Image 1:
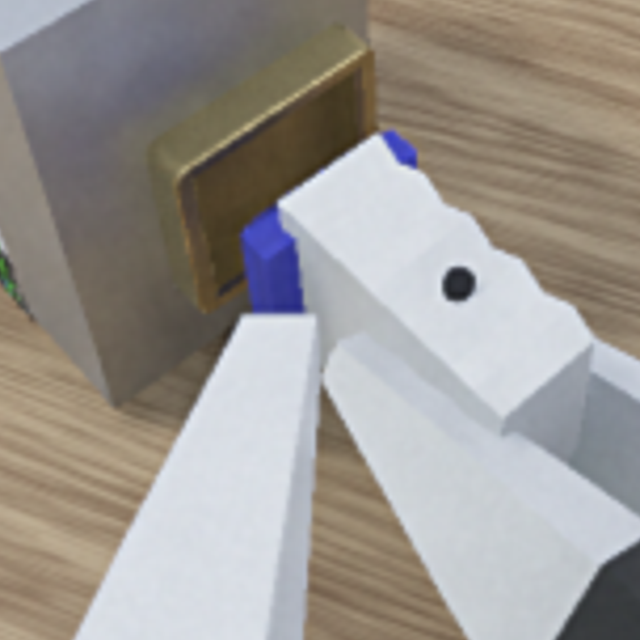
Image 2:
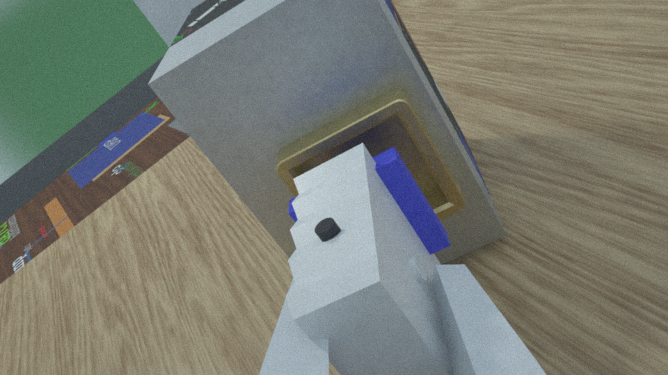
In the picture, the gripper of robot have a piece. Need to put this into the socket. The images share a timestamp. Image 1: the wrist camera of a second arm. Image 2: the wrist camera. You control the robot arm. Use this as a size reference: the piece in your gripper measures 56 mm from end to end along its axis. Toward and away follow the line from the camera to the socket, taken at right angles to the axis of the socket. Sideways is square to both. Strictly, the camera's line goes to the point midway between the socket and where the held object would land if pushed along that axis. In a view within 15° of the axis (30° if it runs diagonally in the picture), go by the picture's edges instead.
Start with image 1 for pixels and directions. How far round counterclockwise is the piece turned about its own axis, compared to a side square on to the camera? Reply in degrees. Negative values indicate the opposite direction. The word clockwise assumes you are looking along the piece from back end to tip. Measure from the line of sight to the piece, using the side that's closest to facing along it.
-22.0
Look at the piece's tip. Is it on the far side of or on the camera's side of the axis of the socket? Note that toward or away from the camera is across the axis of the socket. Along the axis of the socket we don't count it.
camera's side
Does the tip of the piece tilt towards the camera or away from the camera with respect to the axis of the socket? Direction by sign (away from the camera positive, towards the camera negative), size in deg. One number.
-0.1
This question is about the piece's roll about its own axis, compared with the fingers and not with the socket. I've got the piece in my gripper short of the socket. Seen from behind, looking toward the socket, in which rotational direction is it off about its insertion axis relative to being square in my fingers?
Counter-clockwise
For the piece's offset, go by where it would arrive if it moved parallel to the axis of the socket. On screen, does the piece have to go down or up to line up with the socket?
Up
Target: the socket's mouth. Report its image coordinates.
[287, 185]
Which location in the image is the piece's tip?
[305, 219]
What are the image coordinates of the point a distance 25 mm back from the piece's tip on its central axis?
[405, 315]
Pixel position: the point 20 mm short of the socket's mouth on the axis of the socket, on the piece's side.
[365, 259]
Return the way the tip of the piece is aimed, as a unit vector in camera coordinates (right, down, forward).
[-0.68, -0.58, 0.45]
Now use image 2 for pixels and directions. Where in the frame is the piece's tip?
[368, 206]
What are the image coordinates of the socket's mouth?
[372, 187]
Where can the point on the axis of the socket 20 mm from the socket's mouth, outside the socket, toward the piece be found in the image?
[378, 230]
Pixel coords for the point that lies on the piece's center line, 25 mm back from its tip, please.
[375, 265]
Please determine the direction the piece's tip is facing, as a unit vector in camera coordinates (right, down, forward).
[-0.02, -0.54, 0.84]
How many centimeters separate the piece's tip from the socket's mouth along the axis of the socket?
0.72 cm
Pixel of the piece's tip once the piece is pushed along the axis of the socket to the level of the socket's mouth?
[366, 191]
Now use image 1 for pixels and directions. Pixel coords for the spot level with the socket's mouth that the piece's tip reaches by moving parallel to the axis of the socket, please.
[277, 193]
